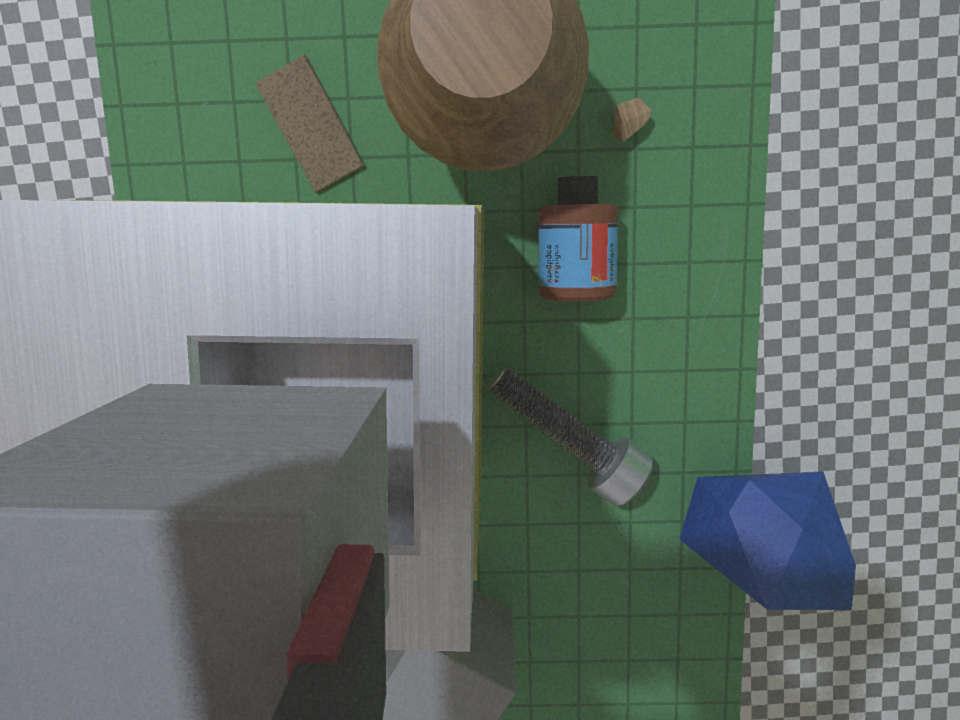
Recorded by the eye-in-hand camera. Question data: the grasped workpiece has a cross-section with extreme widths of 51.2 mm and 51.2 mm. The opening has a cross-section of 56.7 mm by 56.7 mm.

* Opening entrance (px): (307, 448)
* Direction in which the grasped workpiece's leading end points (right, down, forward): [0.02, -0.19, 0.98]
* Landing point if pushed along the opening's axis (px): (310, 450)
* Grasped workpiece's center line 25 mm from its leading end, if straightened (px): (233, 547)

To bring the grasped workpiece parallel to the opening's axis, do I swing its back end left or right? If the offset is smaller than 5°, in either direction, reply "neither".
neither

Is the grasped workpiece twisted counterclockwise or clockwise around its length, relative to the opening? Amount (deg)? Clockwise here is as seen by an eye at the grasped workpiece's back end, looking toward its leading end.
0.0°
